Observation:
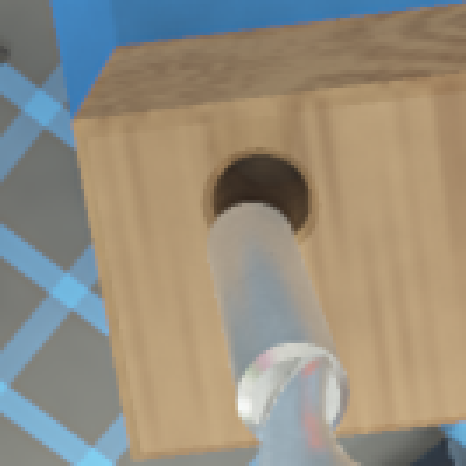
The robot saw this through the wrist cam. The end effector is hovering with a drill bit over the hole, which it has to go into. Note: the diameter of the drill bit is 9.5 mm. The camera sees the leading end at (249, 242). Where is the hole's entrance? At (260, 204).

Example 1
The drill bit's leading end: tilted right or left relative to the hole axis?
Left
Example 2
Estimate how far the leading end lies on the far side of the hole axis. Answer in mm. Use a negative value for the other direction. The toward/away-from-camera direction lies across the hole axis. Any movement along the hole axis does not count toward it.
2
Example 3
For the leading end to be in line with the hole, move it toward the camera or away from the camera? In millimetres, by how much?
2 mm toward
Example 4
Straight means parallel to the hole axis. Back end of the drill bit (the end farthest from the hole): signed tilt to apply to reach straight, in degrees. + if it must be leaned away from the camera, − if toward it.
4°
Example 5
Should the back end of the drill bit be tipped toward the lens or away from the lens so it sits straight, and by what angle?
Away from the lens, 4°
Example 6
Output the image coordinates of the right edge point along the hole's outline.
(309, 212)
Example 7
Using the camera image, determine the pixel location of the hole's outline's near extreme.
(269, 157)
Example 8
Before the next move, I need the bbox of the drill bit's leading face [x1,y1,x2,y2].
[215, 208, 284, 275]
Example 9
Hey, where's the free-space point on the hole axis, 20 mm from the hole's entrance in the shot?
(248, 270)
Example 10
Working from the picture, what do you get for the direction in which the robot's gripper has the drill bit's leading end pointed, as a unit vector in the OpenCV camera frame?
[-0.16, -0.18, 0.97]
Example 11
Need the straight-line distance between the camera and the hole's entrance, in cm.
18.6 cm
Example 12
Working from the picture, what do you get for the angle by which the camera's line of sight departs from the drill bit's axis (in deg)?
19
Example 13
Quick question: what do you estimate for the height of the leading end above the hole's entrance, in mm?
8
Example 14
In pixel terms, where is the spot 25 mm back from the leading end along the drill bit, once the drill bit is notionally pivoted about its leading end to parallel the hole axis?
(232, 338)
